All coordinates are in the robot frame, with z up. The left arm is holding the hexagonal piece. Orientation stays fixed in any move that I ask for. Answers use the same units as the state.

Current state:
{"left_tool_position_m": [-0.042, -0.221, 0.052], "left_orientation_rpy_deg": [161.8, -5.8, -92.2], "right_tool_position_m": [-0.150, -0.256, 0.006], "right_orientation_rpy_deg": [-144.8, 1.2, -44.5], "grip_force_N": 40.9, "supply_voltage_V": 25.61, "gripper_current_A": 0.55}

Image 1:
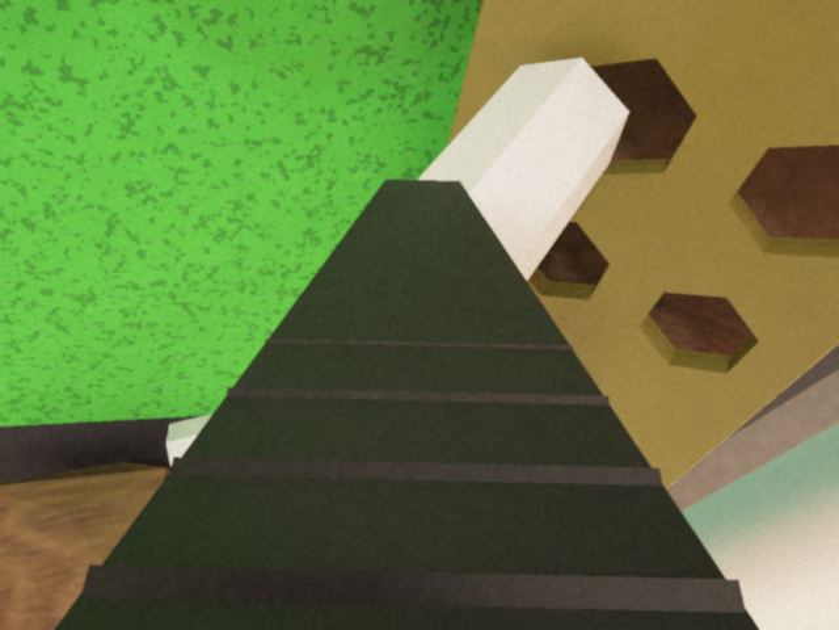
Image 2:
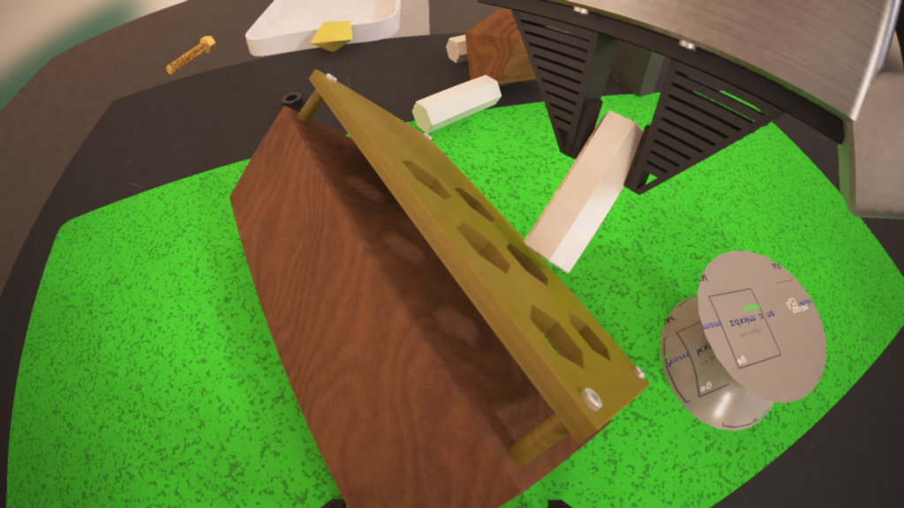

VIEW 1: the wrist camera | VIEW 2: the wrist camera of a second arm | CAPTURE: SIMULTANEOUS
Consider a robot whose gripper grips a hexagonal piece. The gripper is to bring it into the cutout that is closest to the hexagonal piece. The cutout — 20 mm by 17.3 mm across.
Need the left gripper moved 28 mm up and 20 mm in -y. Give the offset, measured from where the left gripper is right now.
[0.000, -0.020, 0.028]
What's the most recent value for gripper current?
0.55 A
